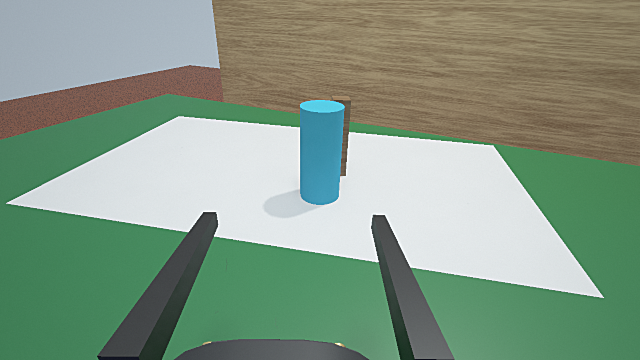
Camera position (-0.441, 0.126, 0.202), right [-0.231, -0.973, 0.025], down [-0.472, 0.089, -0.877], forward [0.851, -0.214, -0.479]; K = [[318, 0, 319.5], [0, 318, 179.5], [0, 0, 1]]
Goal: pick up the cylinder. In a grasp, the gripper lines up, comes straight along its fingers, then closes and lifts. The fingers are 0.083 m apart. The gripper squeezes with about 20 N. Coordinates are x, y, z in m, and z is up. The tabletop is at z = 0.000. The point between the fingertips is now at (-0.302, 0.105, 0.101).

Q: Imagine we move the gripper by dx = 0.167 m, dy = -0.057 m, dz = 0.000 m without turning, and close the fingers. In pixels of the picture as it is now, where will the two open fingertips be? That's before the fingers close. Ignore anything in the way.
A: (282, 118) and (363, 119)

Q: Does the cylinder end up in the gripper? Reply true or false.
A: false
